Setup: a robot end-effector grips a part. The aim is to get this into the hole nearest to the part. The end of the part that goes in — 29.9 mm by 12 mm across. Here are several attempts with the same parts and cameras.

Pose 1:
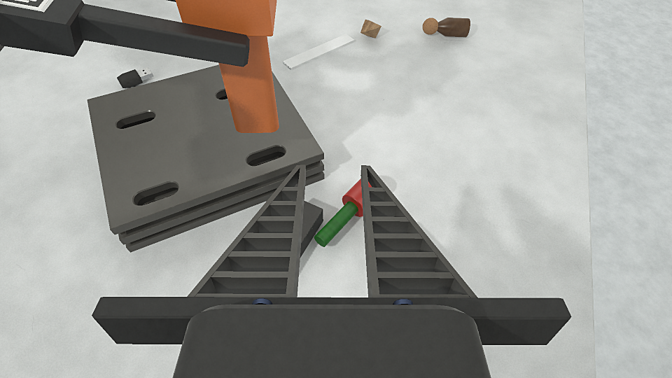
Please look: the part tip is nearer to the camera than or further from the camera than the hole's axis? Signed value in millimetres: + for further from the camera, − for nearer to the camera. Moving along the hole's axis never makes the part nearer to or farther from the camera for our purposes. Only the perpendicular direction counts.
-0.5
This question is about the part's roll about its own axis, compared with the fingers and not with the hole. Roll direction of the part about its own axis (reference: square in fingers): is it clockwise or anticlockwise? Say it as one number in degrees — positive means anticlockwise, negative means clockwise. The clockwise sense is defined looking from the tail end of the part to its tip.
-6

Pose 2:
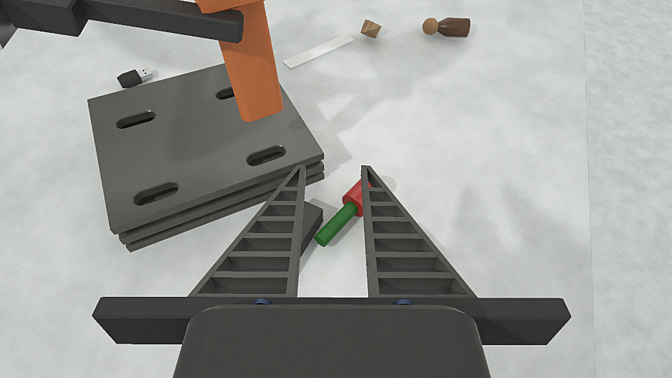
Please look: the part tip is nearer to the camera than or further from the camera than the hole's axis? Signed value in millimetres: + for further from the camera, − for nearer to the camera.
4.9

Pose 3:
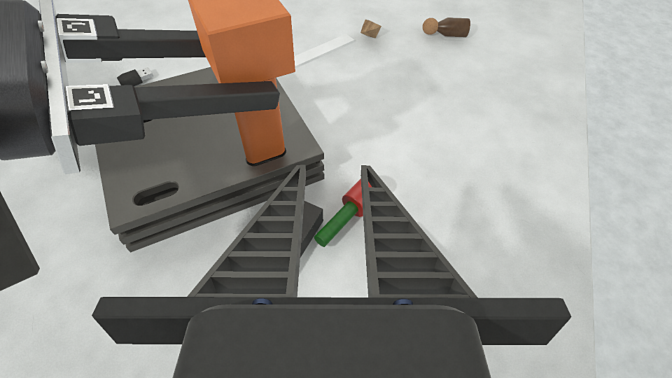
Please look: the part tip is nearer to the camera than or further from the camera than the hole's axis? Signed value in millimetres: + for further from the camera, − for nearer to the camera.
0.0
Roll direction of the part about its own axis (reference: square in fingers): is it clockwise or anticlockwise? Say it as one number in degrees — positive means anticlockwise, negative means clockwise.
0

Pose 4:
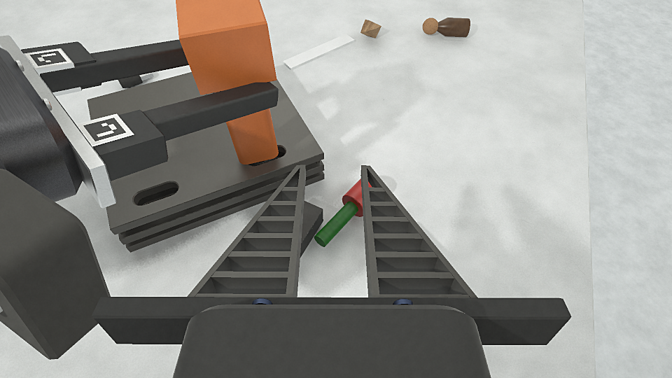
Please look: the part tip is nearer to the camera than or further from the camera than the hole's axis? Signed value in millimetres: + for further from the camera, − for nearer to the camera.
-0.8
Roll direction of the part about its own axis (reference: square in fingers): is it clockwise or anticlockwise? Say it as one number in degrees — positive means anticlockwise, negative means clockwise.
-27

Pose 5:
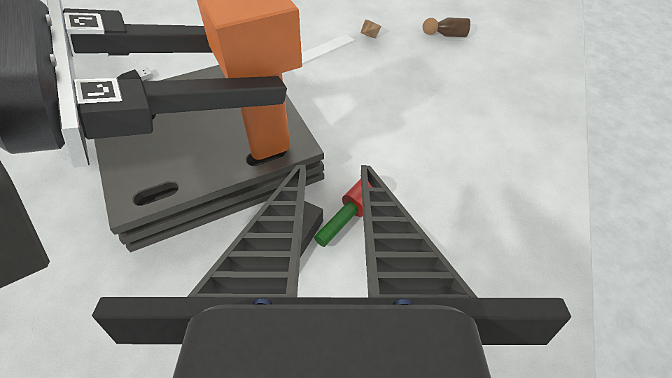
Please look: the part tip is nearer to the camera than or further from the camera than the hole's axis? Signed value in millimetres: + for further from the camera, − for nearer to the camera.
1.0
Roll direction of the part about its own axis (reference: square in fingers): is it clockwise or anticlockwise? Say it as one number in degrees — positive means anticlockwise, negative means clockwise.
0

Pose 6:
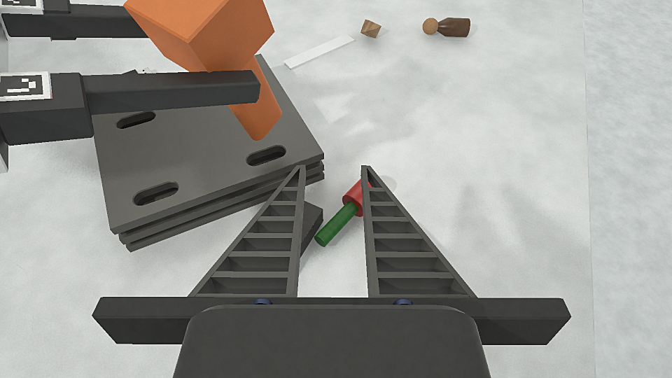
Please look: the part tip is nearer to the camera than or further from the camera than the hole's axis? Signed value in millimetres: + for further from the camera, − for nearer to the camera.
6.0
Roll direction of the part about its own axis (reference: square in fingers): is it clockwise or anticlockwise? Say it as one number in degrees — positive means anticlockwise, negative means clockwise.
25

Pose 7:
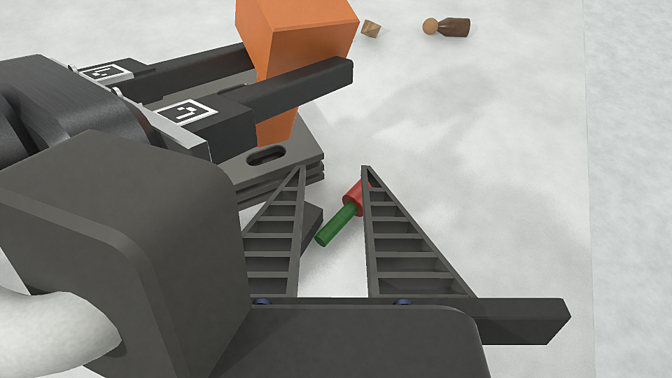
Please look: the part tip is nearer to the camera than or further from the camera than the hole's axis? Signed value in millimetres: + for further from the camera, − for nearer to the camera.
-5.4
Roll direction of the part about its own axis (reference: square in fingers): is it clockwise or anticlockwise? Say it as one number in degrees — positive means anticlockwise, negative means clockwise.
-23

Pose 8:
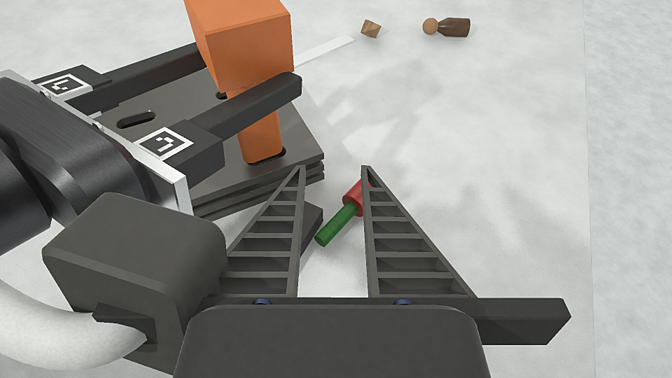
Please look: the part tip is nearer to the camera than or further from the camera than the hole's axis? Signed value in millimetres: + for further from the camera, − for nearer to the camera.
-2.7
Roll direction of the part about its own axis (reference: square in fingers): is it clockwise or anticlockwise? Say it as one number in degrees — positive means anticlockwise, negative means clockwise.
-29
